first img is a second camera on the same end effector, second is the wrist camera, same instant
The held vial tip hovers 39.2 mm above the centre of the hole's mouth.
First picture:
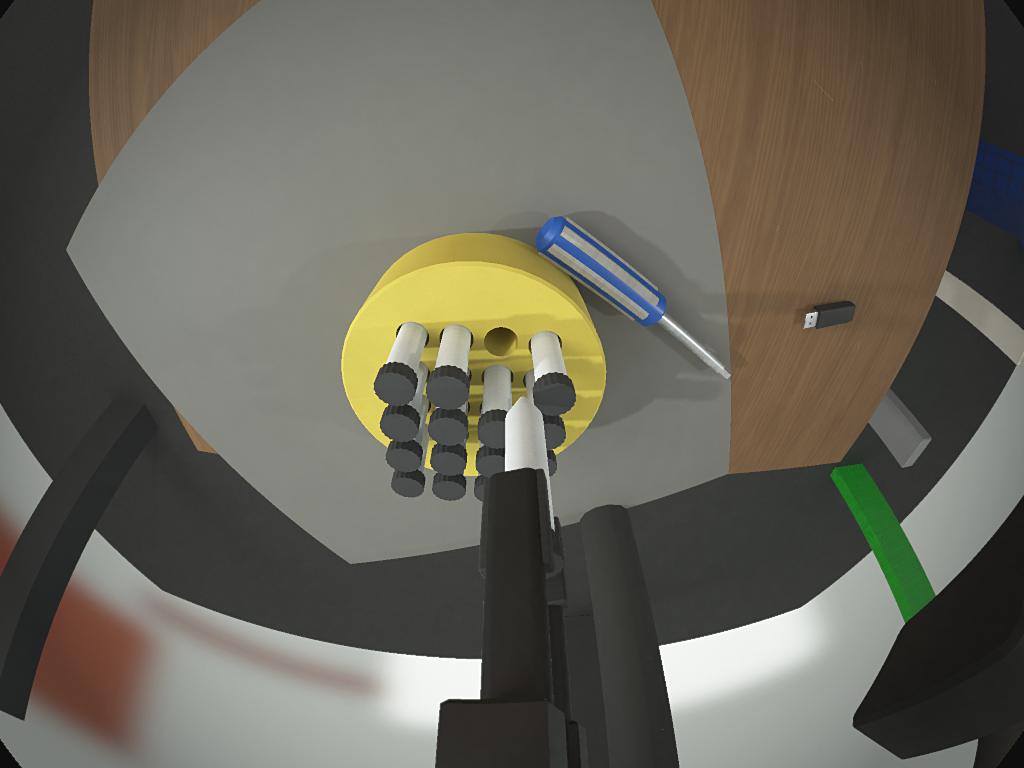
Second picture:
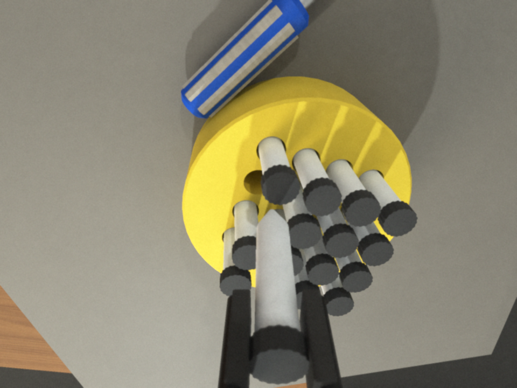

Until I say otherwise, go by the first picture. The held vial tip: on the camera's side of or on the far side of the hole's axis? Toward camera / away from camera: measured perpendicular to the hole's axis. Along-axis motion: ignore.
Far side

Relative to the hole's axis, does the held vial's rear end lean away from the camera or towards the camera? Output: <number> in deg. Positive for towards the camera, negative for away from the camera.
5

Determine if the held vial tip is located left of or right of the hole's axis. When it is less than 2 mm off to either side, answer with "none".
Right

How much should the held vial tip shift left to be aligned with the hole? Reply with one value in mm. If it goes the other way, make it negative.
8

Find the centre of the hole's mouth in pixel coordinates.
[501, 342]

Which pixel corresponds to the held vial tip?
[523, 400]

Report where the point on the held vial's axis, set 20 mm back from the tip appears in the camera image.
[525, 434]

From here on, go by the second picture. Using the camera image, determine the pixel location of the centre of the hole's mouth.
[257, 182]

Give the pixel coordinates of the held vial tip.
[271, 212]

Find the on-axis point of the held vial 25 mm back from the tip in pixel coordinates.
[273, 250]

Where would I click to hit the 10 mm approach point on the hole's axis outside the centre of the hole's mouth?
[259, 192]

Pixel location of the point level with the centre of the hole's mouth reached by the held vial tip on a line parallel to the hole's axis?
[264, 170]

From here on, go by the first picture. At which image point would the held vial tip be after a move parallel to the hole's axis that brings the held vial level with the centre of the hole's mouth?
[518, 344]
